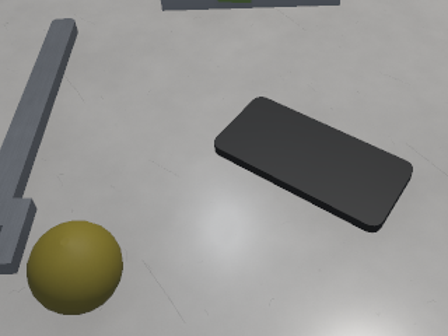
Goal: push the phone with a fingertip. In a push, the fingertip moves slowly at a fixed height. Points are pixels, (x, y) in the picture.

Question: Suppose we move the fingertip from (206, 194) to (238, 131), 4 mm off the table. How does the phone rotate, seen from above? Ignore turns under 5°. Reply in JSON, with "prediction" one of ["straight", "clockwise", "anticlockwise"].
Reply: {"prediction": "clockwise"}
